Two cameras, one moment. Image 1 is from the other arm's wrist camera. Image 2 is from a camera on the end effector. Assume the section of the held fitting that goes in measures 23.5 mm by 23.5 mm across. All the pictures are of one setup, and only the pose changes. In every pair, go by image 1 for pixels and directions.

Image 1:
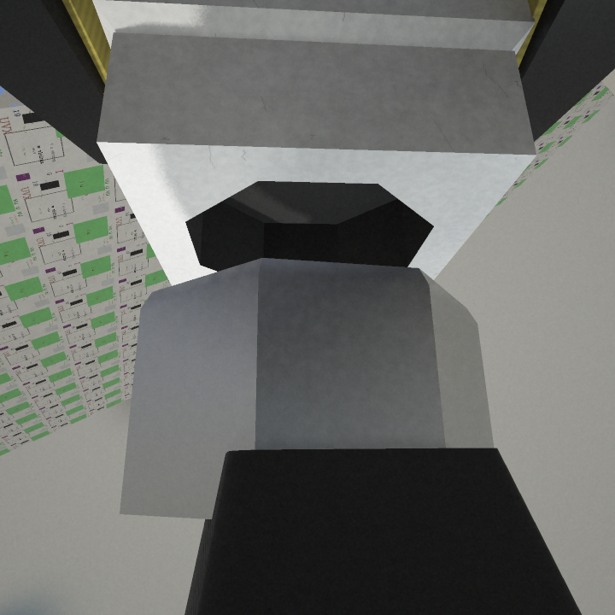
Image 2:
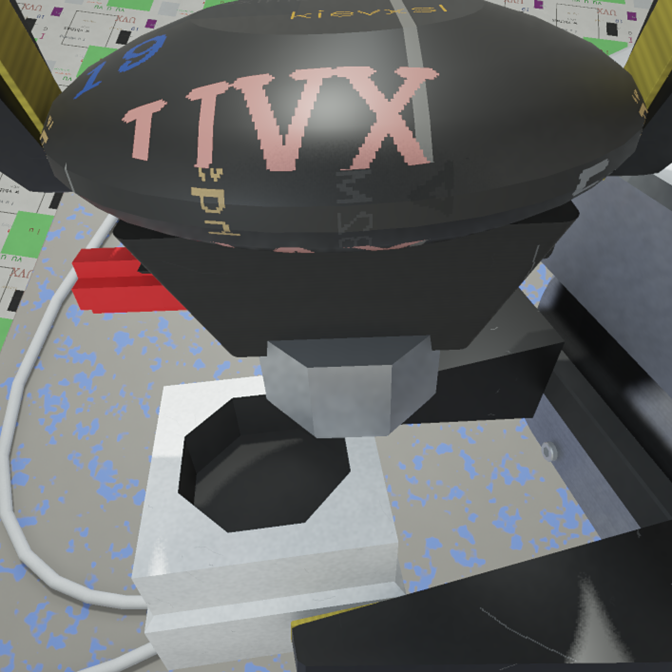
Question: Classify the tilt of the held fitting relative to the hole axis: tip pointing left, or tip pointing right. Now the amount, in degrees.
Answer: 0.3° right
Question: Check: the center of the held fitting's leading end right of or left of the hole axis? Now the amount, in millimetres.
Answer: 0.3 mm left
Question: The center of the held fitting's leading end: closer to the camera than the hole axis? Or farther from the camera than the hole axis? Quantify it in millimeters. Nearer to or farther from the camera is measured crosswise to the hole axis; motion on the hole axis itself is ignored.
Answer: 14.3 mm closer
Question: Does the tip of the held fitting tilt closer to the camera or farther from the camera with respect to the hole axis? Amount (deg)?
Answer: 0.7° closer
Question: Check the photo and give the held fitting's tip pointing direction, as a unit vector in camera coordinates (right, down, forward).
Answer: [-0.01, -0.95, 0.32]

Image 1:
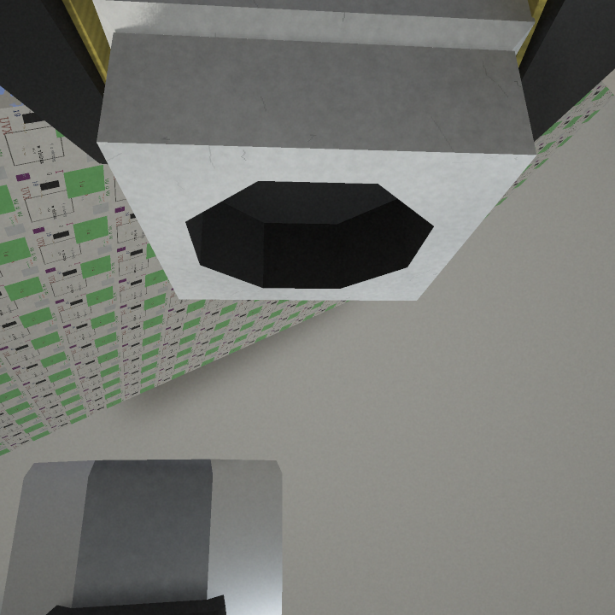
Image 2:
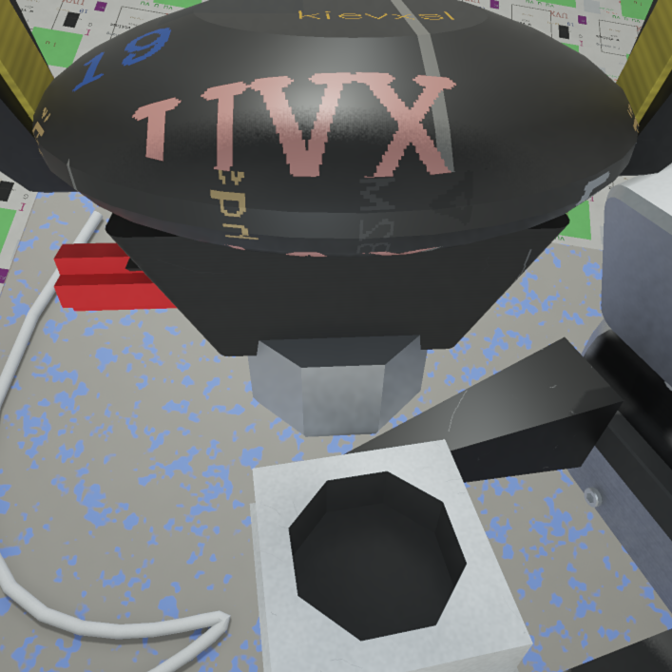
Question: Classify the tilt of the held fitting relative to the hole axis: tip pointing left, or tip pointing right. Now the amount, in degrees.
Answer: 0.2° right
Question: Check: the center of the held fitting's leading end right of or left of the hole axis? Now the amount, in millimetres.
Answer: 15.0 mm left
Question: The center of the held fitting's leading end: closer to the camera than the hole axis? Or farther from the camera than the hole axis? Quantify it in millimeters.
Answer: 5.0 mm farther
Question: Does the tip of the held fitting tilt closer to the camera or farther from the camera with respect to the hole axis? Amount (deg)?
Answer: 0.3° closer
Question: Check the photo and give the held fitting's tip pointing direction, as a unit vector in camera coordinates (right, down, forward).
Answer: [-0.01, -0.94, 0.33]
